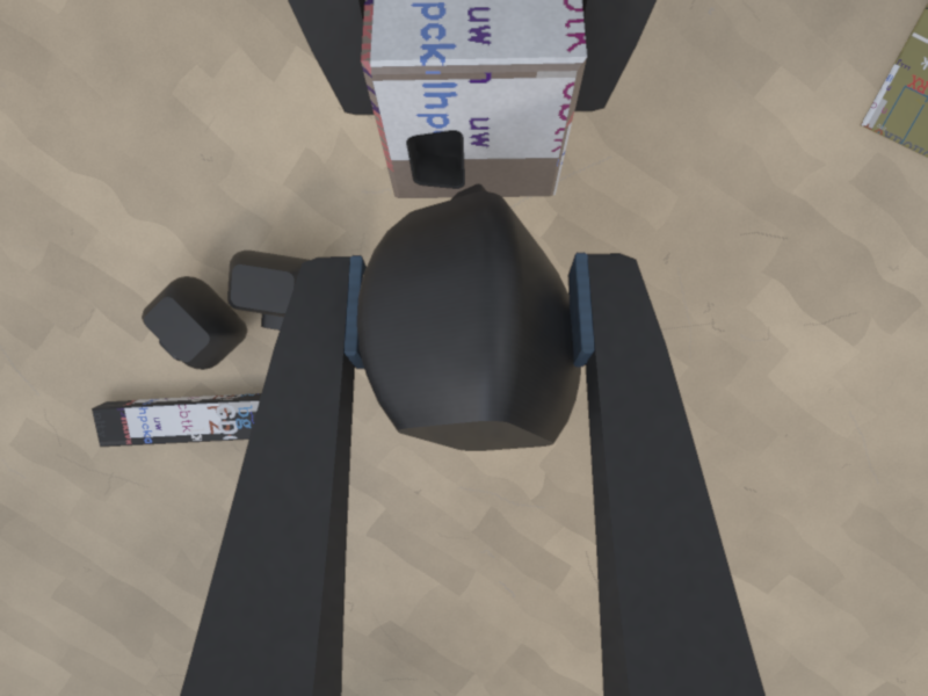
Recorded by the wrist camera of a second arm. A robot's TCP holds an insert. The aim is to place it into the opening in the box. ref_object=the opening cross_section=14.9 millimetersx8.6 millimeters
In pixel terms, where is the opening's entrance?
(437, 162)
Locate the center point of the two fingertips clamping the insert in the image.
(468, 264)
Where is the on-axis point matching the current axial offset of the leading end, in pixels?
(436, 221)
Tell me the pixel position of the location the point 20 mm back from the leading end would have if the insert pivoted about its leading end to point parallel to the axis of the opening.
(479, 322)
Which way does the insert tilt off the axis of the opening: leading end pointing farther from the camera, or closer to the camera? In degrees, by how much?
0°
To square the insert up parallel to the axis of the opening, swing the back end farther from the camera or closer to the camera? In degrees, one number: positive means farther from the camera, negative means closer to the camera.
0
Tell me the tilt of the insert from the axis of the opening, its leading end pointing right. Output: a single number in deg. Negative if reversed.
0
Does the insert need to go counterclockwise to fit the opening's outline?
No
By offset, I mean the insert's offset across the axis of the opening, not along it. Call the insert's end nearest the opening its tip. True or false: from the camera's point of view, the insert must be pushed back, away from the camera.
True
